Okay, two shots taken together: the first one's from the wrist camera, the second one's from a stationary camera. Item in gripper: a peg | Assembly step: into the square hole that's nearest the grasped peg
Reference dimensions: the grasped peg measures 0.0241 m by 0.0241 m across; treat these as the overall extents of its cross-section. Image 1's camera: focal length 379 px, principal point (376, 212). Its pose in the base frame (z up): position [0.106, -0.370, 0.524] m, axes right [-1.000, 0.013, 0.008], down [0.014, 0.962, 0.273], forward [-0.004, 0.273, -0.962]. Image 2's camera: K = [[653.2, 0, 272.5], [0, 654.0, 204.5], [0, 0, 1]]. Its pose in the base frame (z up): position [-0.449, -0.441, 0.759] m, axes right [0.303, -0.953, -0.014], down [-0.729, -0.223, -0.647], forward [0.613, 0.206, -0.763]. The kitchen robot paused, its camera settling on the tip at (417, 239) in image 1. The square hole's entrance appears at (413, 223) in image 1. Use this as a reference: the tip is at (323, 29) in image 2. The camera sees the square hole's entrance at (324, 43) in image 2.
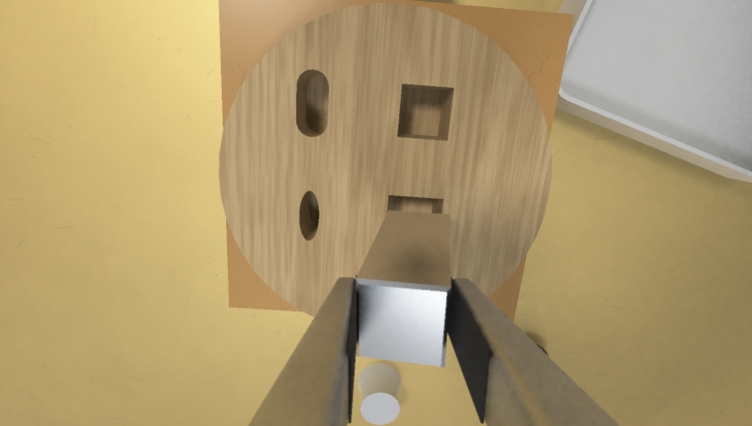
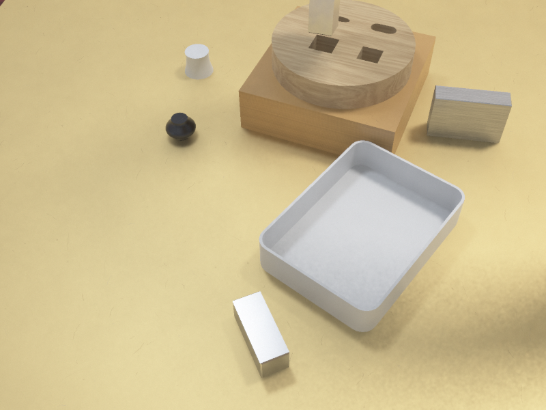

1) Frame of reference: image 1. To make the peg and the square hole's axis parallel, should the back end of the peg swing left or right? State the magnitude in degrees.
10° right

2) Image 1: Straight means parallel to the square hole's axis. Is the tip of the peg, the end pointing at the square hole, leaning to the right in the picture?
Yes

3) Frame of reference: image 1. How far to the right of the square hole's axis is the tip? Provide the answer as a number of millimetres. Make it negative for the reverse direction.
-1

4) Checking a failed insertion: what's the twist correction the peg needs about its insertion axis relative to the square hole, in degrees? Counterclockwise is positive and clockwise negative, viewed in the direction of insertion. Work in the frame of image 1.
-3°

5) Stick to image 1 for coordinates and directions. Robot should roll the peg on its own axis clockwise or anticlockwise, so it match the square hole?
clockwise

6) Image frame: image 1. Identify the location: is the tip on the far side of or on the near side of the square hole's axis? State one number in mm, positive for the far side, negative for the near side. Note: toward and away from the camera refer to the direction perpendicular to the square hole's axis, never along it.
2

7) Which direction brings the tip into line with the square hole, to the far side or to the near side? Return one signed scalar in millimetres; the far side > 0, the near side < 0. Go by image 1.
-2
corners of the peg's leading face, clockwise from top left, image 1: (391, 212), (446, 215), (442, 266), (390, 261)
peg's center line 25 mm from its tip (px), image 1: (412, 265)
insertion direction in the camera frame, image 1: [-0.01, -0.27, 0.96]
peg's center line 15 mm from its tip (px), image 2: (324, 15)
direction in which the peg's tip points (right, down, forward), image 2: [-0.01, 0.77, 0.63]
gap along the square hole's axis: 16 mm
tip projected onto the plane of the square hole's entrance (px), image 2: (322, 43)
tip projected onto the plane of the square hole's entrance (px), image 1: (413, 227)

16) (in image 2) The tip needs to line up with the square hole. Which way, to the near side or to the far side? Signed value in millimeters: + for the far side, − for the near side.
-1
